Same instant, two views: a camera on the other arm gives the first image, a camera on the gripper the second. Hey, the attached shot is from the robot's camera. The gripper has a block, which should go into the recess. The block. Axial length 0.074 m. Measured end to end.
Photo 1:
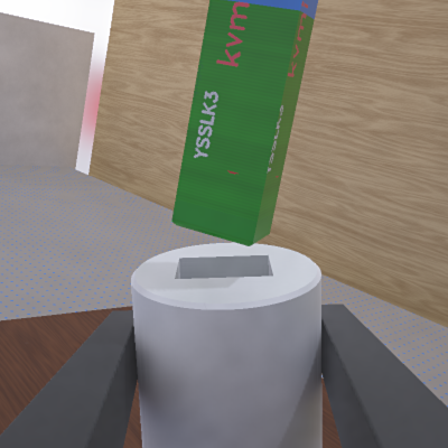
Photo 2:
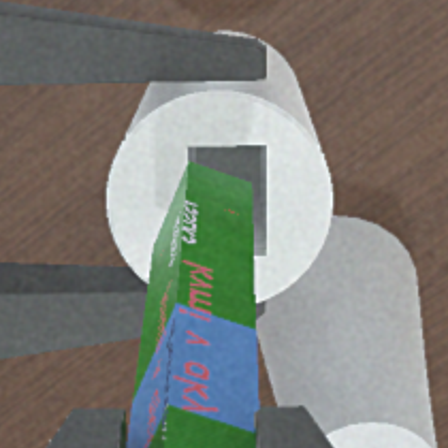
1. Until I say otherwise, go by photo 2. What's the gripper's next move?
Tilt the block's back end 12° up in the image, pivoting on its leading end. Twist it 22° counterclockwise, as seen from its back end. Move the block 0.38 cm right. Then slide it straight in.
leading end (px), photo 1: [220, 231]
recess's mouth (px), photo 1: [223, 266]
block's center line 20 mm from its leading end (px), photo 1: [241, 123]
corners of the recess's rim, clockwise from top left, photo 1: [179, 257], [268, 255], [273, 275], [174, 279]
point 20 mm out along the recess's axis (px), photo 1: [220, 163]
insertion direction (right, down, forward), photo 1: [0.04, 0.98, 0.20]
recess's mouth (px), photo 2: [227, 201]
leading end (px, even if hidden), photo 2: [201, 213]
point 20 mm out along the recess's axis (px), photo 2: [226, 237]
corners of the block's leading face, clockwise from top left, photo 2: [191, 164], [245, 183], [211, 260], [159, 242]
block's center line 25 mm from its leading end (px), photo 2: [196, 301]
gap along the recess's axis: 0.81 cm
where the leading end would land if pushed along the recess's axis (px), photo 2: [203, 199]
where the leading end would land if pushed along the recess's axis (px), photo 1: [222, 273]
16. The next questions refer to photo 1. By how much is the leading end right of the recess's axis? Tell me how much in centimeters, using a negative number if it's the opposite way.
-0.03
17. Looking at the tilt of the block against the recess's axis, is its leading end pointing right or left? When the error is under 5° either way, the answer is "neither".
left
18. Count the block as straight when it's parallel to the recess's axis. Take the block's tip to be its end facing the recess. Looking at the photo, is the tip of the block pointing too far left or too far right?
It's pointing too far left.
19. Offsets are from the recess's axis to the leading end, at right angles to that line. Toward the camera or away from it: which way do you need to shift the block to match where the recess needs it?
Away
